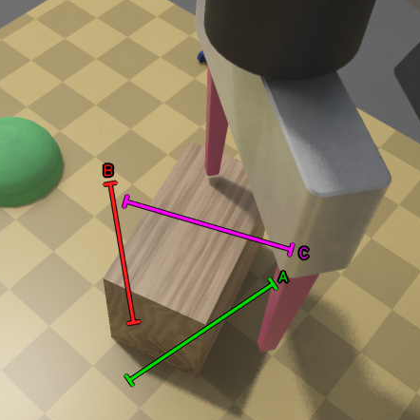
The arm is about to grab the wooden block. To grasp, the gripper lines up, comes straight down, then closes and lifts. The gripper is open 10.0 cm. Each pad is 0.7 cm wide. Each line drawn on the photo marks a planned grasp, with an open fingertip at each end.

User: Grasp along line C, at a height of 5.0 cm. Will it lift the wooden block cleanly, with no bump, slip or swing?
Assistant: Yes.
